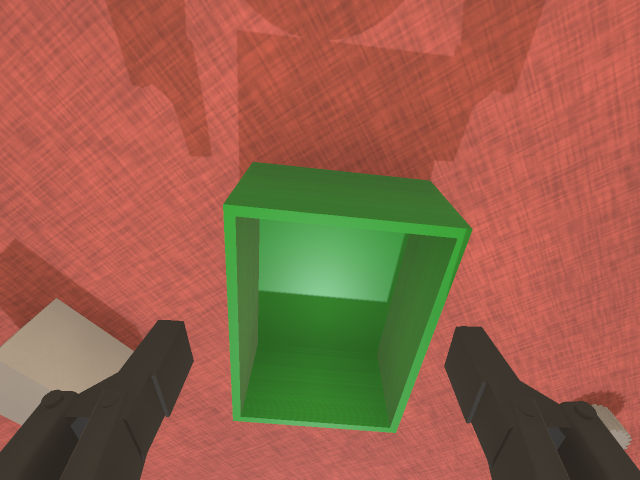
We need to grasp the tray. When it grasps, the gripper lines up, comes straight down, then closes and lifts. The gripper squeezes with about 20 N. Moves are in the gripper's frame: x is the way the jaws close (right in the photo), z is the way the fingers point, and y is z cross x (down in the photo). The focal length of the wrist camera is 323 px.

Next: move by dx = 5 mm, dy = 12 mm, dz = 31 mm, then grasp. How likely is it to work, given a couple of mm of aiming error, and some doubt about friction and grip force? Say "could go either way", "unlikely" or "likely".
likely

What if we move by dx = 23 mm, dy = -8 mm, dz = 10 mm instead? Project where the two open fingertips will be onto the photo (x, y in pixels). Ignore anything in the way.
(255, 307) and (504, 312)

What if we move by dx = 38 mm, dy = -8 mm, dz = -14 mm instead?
(287, 358) and (588, 364)

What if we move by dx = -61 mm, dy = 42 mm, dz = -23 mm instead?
(23, 467) and (282, 472)

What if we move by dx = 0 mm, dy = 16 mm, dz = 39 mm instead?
(224, 304) and (416, 308)

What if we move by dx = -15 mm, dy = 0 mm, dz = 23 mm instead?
(175, 299) and (397, 304)
